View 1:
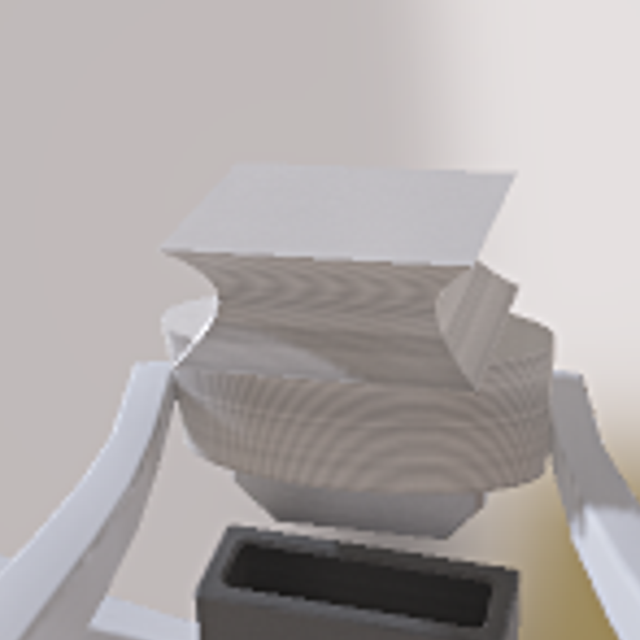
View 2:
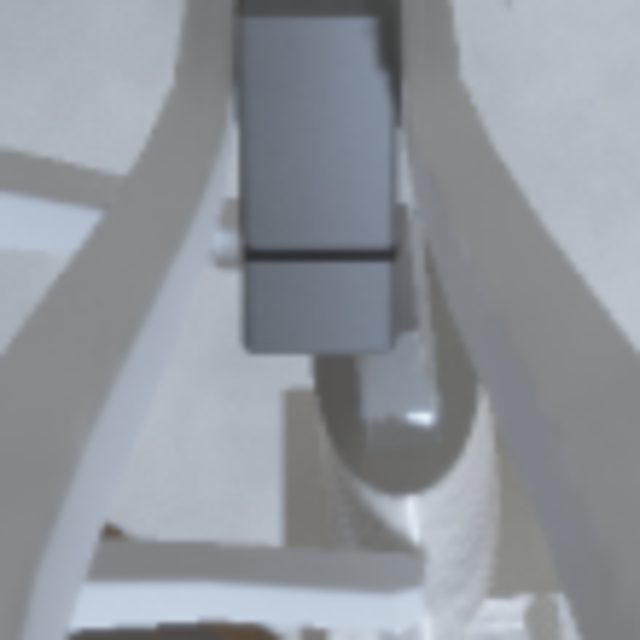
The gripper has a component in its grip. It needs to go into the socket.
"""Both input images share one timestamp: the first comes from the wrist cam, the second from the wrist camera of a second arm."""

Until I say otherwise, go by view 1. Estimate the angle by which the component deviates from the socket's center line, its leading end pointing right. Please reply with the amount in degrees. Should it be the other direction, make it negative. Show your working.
Leading end at (365, 518)
30 mm back along its center line: (348, 273)
If it were straight, that would be at (358, 289)
The difference has a component of 9.2 px left
At about 9.72 px/mm, that's 9.2 / 9.72 = 0.9 mm
Its rear end leans asin(0.9 / 30) = 2° that way, so its leading end points right
So: 2
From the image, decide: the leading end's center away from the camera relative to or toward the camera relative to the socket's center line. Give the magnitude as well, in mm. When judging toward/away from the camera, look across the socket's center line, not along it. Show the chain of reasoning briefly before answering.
View 1: leading end at (365, 518), socket at (357, 580)
View 2: leading end at (385, 266), socket at (319, 227)
Let g be the gap along the axis, d the offset away from view 1's camera, and s the offset to the right in view 1
s ≈ 1.1 mm
In view 1 it looks 6.7 mm out along the axis: 0.74 g + 0.67 d = 6.7
In view 2 it looks 5.9 mm across the axis (right is positive): 0.96 d + 0.26 s = 5.9
Solving: g = 3.8 mm, d = 5.8 mm
So: away, 5.8 mm
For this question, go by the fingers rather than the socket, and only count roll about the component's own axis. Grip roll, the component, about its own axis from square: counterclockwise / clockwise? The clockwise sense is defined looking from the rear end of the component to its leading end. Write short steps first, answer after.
Across its leading end, its midline runs from (279, 509) to (453, 528)
Square in the fingers, that would run from (275, 522) to (455, 515)
So it's rolled about 15° clockwise
So: clockwise
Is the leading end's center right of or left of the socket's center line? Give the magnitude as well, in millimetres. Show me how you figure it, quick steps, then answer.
Leading end at (365, 518), socket at (357, 580)
Gap along the axis ≈ 3.8 mm
Pushed straight in, it lands at (365, 544)
Its miss has a component of 9.5 px right
Scale that way ≈ 9.03 px/mm
Offset = 9.5 / 9.03 = 1.1 mm
So: right, 1.1 mm
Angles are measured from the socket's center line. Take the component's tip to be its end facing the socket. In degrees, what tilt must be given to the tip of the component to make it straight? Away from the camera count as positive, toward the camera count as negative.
+7°
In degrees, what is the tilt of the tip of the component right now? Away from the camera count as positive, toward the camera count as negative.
-7°
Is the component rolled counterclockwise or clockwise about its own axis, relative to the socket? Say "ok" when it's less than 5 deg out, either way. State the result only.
ok
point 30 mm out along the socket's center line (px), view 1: (349, 353)
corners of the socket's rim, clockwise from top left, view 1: (241, 538), (494, 579), (482, 626), (221, 582)
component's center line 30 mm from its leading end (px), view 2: (418, 535)
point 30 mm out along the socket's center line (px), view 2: (320, 488)
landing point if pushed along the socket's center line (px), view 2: (386, 231)
